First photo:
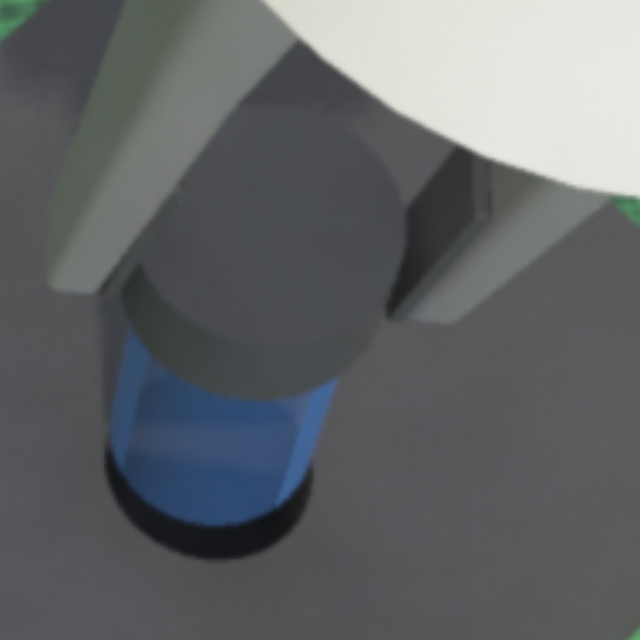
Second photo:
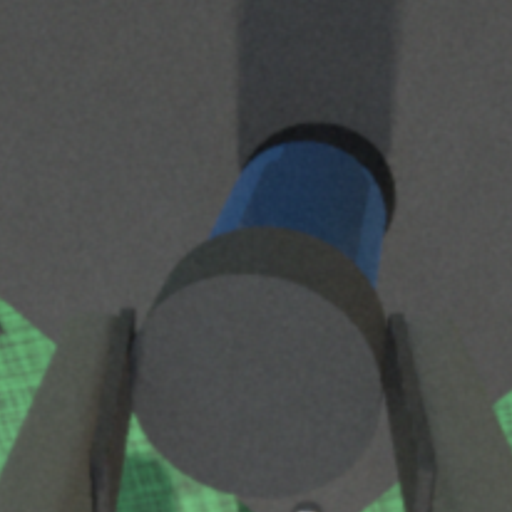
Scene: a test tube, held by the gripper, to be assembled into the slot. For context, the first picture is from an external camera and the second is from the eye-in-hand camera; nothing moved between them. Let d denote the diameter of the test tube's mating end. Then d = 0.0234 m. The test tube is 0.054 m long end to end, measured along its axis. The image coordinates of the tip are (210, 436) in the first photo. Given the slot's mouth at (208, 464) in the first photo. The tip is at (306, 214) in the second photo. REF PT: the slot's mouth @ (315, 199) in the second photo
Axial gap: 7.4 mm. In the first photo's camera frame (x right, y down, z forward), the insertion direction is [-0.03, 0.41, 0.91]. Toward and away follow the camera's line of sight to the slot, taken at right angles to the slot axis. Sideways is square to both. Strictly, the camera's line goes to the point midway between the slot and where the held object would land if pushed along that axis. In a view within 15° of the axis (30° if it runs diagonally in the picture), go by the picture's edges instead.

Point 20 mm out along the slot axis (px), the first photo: (247, 389)
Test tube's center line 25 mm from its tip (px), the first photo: (235, 344)
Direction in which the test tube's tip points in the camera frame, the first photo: [0.08, 0.39, 0.92]
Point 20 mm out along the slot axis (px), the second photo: (317, 244)
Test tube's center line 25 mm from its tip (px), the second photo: (285, 282)
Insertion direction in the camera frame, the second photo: [0.06, -0.39, 0.92]
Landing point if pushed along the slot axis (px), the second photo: (306, 198)
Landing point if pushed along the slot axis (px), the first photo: (196, 463)
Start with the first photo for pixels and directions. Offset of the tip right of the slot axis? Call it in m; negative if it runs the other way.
-0.0013
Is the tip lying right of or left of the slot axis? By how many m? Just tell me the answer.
0.0013 m left
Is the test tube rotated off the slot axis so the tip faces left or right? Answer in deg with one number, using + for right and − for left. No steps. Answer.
+5
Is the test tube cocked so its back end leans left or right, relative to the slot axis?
Left
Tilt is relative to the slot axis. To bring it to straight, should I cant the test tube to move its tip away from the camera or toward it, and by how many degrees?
Tip toward the camera, 5°
